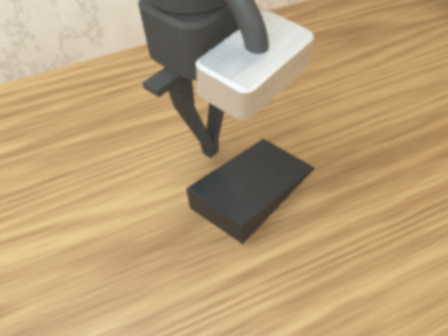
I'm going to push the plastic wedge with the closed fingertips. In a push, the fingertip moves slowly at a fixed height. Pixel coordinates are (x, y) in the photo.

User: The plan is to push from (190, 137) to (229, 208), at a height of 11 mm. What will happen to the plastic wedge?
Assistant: It slides, and turns counterclockwise by about 30° (seen from above).
